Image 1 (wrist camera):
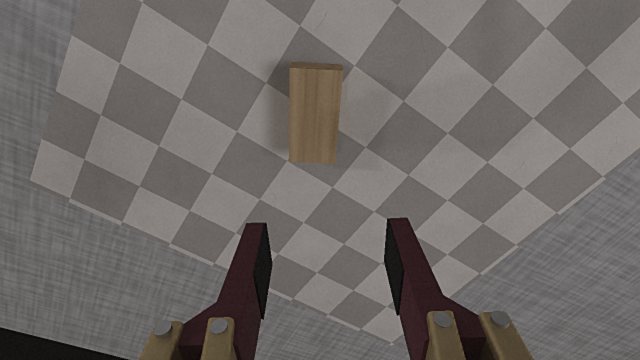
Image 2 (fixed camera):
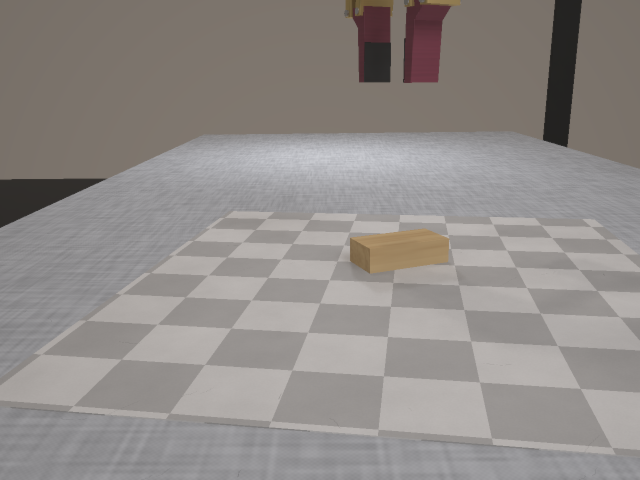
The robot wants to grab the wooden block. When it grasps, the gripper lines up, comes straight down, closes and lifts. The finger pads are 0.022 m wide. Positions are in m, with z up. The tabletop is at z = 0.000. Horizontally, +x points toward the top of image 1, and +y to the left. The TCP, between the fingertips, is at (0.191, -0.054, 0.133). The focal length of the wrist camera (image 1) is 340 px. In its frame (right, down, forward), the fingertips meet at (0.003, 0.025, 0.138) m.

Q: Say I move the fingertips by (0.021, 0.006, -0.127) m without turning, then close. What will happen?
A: It's held firmly, and lifts cleanly.

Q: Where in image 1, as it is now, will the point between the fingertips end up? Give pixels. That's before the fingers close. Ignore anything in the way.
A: (314, 97)

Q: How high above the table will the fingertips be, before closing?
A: 0.006 m

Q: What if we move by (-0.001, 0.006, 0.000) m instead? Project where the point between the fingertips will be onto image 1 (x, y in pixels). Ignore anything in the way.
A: (312, 244)

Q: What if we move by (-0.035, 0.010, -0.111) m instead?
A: (309, 178)
